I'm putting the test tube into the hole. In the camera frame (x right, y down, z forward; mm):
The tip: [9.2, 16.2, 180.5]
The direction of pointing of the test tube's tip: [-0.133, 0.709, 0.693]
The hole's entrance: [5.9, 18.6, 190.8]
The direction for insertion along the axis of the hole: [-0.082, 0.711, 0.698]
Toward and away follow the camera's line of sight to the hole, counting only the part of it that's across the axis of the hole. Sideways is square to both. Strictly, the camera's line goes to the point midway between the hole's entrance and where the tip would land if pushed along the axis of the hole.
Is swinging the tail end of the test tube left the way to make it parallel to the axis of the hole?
Yes

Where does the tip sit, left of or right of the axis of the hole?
Right

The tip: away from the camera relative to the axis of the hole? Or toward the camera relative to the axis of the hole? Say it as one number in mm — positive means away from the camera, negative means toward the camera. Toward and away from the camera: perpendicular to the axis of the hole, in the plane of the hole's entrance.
-5

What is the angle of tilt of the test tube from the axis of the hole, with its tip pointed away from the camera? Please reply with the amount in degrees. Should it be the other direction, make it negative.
-1
